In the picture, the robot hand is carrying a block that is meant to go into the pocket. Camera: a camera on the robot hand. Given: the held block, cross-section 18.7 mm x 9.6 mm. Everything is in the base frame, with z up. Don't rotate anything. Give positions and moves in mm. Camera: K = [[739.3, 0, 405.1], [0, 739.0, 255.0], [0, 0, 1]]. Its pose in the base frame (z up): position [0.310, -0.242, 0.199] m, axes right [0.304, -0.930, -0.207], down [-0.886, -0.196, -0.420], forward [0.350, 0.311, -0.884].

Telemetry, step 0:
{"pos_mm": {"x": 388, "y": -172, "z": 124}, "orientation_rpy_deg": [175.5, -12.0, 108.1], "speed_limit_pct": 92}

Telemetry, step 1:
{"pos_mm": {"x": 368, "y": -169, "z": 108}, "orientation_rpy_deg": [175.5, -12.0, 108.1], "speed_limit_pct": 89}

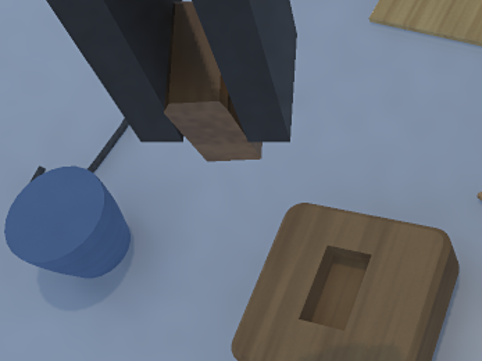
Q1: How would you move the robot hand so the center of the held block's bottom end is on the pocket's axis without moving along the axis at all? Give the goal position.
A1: {"x": 367, "y": -162, "z": 108}

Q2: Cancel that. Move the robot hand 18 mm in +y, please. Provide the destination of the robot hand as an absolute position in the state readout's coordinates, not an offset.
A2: {"x": 368, "y": -151, "z": 108}
